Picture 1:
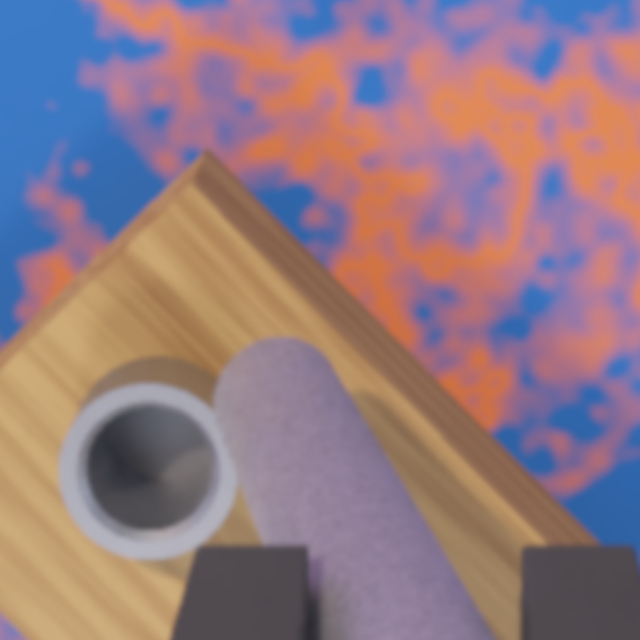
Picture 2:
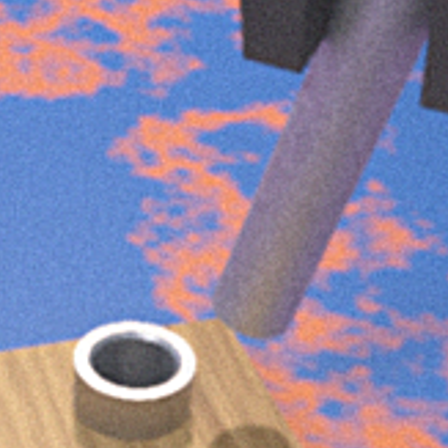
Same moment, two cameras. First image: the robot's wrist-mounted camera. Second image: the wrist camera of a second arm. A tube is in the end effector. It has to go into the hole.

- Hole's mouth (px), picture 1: (148, 472)
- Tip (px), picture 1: (277, 400)
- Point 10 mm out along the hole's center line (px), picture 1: (133, 515)
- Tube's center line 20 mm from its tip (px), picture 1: (317, 481)
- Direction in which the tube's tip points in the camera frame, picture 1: [-0.23, -0.04, 0.97]
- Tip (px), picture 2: (251, 309)
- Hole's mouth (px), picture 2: (134, 359)
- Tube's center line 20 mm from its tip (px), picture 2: (300, 199)
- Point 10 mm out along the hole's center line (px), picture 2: (139, 302)
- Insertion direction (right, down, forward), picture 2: [0.01, 0.74, 0.67]
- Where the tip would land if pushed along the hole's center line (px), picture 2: (245, 351)
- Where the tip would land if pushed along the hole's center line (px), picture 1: (282, 372)
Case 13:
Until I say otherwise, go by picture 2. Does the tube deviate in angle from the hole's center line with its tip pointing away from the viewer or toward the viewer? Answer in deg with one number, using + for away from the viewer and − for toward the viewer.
4
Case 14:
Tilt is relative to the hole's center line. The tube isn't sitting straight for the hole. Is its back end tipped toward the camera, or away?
Toward
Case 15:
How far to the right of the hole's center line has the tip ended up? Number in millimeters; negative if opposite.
15.2
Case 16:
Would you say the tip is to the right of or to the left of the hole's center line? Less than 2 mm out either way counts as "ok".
Right
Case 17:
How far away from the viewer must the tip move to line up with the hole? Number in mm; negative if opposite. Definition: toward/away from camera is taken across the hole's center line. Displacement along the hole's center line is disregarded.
-4.4
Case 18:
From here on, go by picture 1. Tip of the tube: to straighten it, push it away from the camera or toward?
Toward
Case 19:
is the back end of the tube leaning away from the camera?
no
